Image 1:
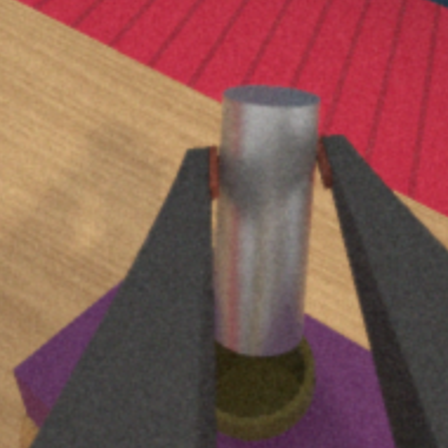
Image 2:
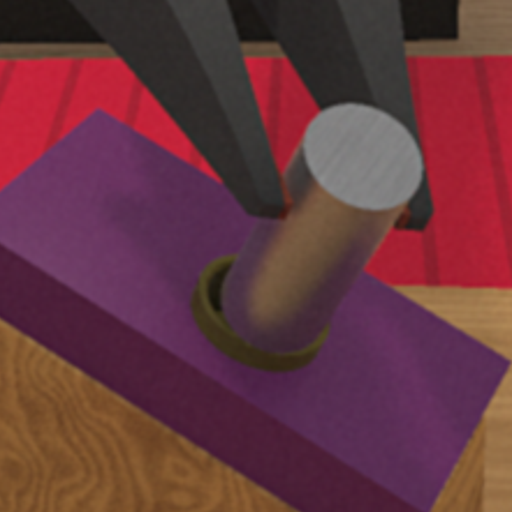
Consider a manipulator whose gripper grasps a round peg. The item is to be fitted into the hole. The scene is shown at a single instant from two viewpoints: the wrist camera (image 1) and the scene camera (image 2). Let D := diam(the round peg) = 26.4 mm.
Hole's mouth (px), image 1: (251, 363)
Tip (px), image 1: (256, 325)
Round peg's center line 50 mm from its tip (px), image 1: (267, 154)
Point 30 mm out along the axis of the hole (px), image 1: (242, 282)
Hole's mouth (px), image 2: (264, 303)
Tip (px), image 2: (274, 303)
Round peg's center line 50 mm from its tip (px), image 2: (339, 196)
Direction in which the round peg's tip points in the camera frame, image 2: [-0.28, 0.58, 0.76]
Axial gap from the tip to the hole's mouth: 6.5 mm
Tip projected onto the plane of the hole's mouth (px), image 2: (264, 322)
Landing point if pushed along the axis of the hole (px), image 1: (258, 342)

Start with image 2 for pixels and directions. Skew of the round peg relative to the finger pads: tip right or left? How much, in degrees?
Right, 9°

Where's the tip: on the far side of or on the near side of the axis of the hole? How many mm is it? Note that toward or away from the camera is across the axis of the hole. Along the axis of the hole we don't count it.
Near side, 6.6 mm

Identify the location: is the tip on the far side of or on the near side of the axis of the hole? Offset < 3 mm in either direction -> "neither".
Near side

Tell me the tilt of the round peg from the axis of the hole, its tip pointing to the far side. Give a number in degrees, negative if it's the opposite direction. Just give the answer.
+19

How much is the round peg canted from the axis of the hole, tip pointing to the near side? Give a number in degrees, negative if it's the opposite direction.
-19

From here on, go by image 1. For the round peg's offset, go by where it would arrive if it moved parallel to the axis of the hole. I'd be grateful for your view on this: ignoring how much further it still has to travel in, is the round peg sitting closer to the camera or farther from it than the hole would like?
farther
